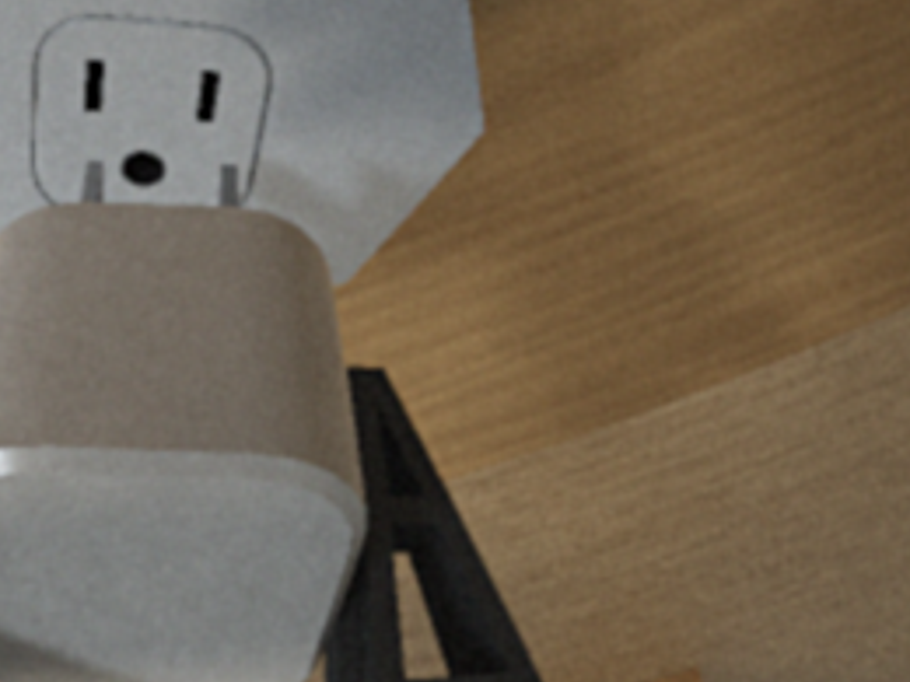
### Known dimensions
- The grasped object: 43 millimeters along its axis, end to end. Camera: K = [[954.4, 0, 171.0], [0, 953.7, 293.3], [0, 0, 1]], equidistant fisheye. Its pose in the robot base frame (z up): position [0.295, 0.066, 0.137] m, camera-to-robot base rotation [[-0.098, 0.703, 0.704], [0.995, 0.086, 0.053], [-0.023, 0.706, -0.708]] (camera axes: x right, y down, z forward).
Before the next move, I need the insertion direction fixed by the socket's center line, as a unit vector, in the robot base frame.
[0.00, 0.00, -1.00]

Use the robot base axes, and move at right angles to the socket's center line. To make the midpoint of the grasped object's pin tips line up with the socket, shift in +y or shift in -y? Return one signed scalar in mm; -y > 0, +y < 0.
2

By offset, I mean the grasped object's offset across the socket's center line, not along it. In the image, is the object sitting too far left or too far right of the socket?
Right

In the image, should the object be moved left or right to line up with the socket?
Left

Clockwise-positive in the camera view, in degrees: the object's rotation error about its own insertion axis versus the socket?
-4°

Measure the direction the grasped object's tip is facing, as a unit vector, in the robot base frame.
[0.04, 0.00, -1.00]

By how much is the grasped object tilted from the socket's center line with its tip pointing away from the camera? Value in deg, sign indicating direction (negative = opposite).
2

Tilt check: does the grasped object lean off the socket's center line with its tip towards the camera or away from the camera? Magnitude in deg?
2° away

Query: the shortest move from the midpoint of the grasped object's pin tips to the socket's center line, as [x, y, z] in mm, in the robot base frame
[0.2, -2.0, 0.0]
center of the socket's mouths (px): x=147, y=128
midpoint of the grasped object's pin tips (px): x=160, y=228
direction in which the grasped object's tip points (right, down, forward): [0.02, -0.67, 0.74]
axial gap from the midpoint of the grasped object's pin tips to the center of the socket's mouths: 17 mm
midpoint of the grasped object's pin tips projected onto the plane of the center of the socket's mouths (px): x=165, y=129
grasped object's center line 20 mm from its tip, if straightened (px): x=153, y=381
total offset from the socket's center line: 2 mm
